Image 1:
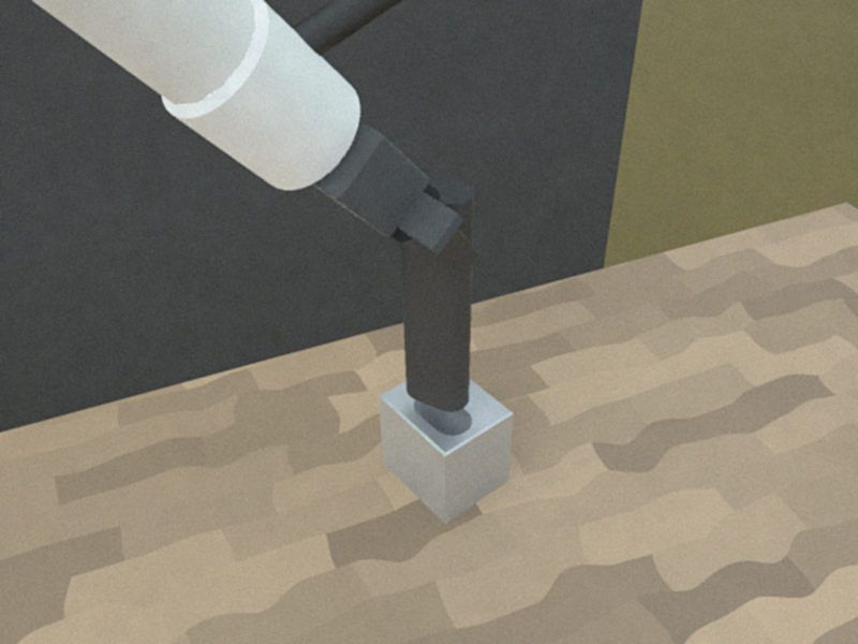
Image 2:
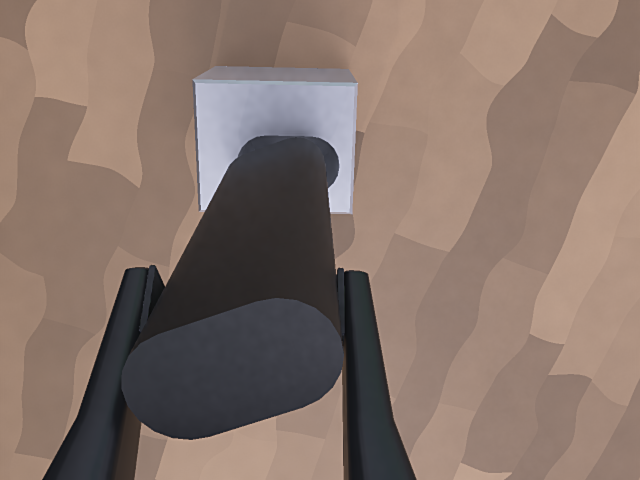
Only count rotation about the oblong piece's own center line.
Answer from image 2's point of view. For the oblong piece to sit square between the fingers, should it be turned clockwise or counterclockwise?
Clockwise
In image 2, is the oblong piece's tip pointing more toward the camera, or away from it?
Away
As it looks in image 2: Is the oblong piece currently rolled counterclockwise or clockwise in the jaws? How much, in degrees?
Counterclockwise, 21°
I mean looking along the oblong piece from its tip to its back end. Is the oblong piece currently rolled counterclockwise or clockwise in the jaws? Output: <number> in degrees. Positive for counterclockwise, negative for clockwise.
-21
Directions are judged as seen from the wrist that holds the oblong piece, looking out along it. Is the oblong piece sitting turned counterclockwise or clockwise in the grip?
Counterclockwise
